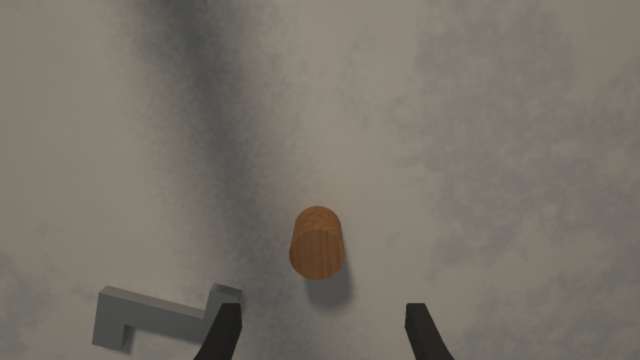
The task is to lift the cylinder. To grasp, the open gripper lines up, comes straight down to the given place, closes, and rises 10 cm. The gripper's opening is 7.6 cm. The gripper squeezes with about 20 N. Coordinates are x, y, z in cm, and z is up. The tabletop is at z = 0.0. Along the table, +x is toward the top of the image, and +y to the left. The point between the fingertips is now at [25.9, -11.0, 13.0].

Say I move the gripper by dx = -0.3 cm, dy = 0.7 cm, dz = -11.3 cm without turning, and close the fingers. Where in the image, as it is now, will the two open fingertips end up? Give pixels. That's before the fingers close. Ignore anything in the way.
[266, 225] and [361, 224]

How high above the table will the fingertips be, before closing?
1.6 cm

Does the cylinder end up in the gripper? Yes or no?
Yes

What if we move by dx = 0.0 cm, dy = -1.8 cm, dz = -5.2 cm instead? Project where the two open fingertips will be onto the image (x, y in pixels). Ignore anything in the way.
[290, 259] and [412, 259]

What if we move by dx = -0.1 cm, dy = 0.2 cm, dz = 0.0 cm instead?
[236, 318] and [399, 317]

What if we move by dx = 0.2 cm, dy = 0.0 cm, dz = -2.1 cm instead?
[251, 285] and [395, 285]
